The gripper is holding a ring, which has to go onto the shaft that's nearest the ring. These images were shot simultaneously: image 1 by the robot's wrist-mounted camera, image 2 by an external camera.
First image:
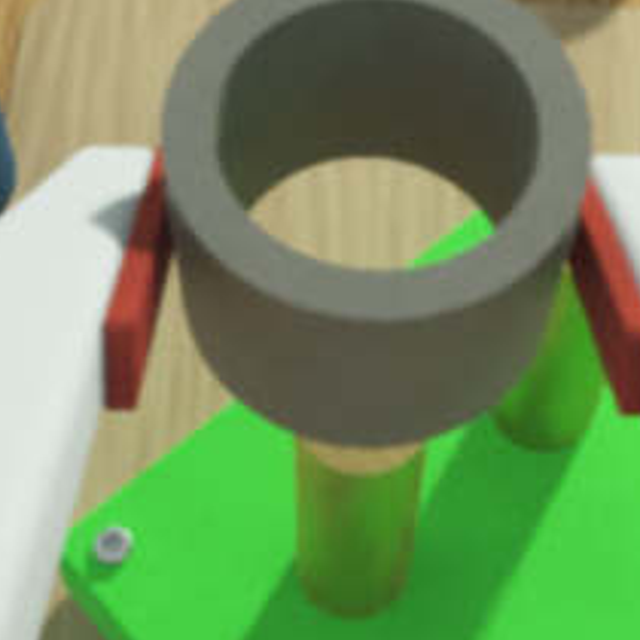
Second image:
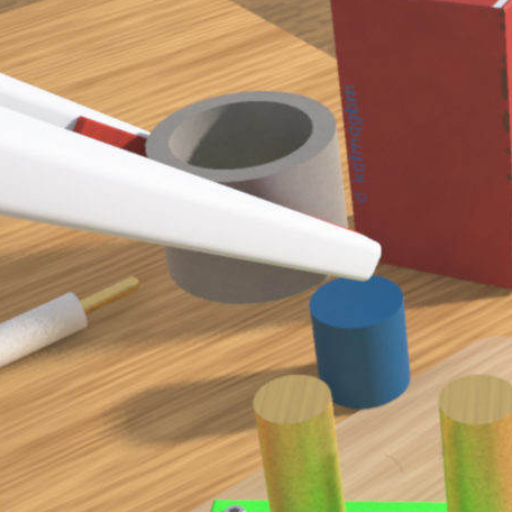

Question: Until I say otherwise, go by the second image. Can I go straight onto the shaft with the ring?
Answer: Yes. It's lined up and straight, so guide it straight on.
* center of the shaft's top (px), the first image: (362, 408)
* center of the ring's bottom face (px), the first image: (367, 276)
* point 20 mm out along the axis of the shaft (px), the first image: (368, 310)
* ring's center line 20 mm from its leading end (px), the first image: (376, 135)
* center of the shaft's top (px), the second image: (292, 398)
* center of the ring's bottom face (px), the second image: (258, 253)
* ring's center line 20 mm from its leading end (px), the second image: (242, 141)
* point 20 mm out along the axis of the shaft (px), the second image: (278, 300)
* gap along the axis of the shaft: 29.9 mm
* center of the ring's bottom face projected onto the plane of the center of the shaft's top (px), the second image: (280, 403)
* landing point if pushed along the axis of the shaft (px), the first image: (358, 429)
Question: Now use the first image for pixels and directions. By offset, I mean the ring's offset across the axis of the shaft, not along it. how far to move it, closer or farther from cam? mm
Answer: farther, 2.2 mm
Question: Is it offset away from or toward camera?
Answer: Toward
